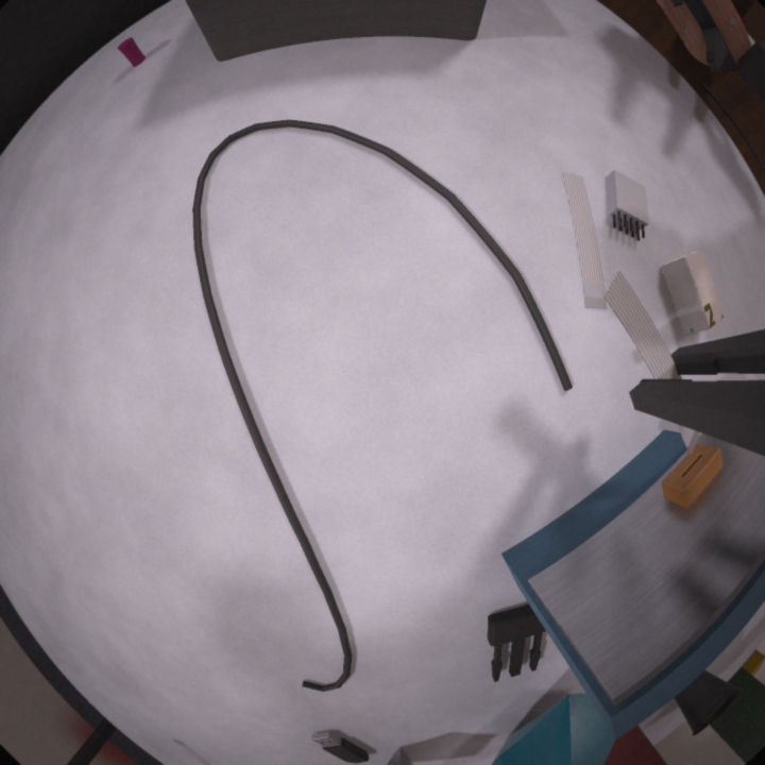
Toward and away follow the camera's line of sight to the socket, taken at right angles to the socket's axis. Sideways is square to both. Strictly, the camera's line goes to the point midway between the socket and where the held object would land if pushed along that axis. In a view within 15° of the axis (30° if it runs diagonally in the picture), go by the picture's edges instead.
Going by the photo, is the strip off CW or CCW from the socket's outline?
It's off 8.5° CCW.
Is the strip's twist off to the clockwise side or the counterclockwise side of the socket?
counterclockwise
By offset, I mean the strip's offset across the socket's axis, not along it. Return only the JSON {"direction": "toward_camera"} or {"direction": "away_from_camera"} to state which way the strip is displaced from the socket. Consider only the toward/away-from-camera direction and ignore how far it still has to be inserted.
{"direction": "away_from_camera"}
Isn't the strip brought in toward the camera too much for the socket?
No
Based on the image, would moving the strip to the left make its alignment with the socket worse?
No
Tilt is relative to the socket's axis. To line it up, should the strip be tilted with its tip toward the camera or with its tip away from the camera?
Tilt it 16.0° with its tip toward the camera.
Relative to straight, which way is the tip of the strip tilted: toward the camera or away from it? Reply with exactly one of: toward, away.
away
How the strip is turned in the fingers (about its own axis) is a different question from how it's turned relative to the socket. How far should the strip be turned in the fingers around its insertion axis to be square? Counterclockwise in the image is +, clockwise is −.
-9.3°
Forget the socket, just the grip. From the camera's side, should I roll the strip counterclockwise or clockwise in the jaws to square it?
clockwise
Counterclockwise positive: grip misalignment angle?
+9.3°
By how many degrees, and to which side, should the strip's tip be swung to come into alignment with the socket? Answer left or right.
7.5 degrees, left
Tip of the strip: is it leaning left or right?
Right.
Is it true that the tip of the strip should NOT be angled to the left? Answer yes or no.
no
